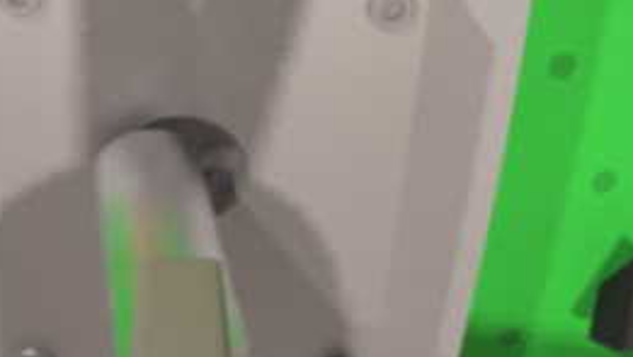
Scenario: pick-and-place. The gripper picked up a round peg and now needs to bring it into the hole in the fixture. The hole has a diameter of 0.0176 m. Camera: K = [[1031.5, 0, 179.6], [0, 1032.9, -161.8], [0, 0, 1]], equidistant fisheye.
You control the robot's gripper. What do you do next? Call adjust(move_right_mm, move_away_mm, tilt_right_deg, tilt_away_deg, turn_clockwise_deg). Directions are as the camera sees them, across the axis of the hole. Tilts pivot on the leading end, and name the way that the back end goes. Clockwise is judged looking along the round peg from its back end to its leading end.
adjust(5.2, 0.7, -10, -6, 0)
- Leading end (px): [147, 172]
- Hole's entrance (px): [182, 172]
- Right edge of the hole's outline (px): [241, 175]
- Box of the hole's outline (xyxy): [123, 122, 241, 219]
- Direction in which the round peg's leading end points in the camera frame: [-0.14, -0.35, 0.92]
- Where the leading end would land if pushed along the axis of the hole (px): [147, 166]
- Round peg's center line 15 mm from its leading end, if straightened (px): [141, 232]
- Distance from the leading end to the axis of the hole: 5.2 mm
